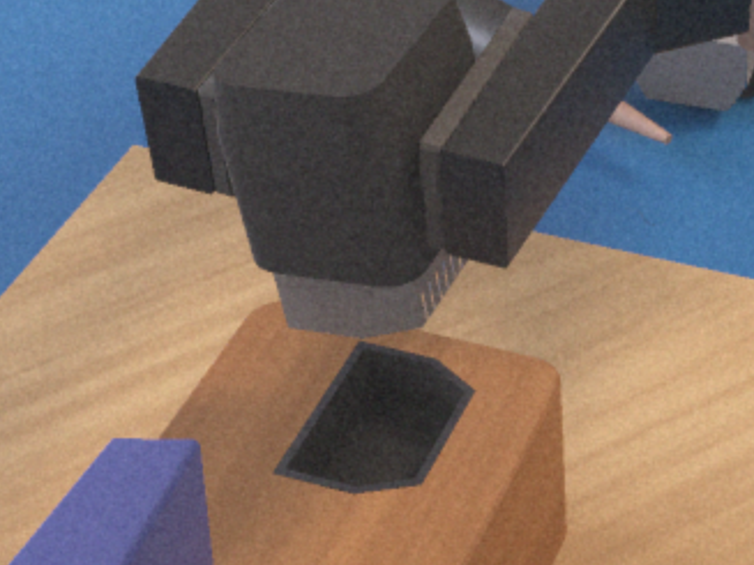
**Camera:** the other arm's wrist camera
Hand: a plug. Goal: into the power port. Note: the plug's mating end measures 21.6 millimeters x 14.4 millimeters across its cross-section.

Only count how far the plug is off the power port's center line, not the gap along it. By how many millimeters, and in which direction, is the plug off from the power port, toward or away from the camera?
2.5 mm toward the camera
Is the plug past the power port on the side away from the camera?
No
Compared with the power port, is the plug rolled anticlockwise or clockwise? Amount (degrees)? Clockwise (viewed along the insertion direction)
0 deg
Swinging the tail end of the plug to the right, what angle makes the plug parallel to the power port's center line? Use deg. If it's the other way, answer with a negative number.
5
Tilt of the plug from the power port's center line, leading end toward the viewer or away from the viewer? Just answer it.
Toward
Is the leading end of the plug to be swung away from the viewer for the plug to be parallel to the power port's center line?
Yes
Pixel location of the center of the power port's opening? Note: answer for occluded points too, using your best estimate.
(382, 420)
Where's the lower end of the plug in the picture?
(391, 278)
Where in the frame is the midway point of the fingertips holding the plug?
(322, 173)
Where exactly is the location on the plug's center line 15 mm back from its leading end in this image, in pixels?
(365, 161)
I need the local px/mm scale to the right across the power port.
8.5
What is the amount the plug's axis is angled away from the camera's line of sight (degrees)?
55
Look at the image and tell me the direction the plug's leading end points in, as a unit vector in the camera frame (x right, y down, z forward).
[0.08, 0.73, 0.68]
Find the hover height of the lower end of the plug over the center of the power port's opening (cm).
2.34
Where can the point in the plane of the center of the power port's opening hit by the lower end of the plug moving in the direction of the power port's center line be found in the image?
(410, 431)
